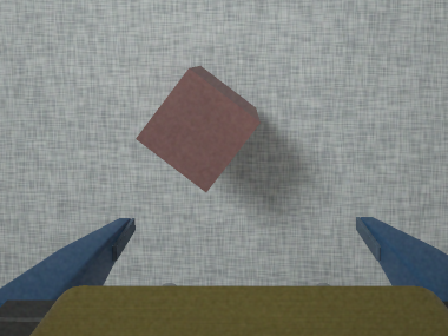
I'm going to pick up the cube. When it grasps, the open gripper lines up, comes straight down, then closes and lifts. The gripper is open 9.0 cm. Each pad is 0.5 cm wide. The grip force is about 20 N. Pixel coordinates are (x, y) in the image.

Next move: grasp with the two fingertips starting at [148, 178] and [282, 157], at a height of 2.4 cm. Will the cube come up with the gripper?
No.
